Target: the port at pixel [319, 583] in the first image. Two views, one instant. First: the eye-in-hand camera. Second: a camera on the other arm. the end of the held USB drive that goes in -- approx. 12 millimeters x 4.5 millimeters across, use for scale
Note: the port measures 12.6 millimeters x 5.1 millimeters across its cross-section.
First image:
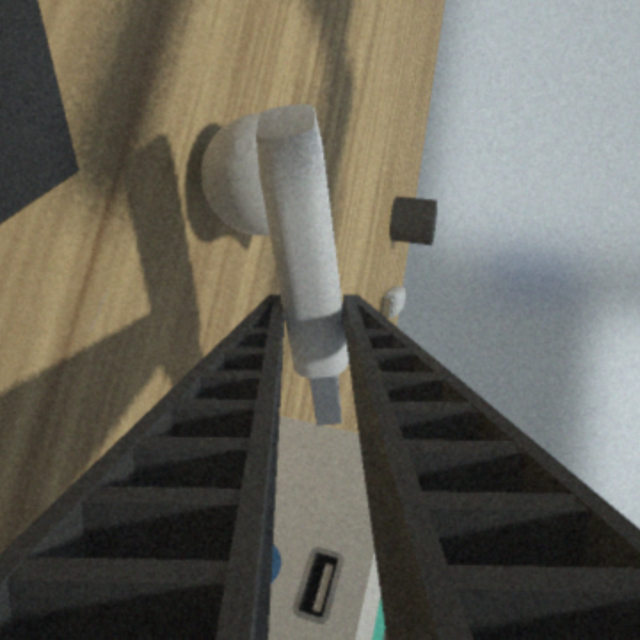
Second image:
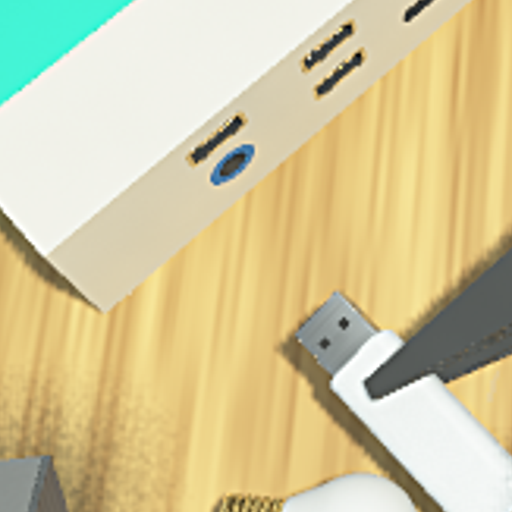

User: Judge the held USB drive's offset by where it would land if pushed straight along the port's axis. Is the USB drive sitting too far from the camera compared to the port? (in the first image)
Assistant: Yes
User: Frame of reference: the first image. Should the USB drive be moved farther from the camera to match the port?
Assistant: No
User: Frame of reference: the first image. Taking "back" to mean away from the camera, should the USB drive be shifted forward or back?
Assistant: forward
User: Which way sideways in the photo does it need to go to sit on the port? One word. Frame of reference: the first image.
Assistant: left
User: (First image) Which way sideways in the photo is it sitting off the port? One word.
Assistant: right
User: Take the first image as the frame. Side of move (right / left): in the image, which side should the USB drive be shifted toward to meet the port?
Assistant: Left
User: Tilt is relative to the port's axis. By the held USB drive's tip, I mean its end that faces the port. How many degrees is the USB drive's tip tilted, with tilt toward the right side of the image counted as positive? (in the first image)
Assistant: 5°
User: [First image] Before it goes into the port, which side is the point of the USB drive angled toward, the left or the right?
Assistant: It's angled toward the right.
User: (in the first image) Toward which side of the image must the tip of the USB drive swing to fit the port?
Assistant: Left
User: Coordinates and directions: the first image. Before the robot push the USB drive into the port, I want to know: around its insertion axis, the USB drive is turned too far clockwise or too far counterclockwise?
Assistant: Too far counterclockwise
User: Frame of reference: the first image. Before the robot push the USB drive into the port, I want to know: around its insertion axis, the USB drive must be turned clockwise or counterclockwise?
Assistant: Clockwise
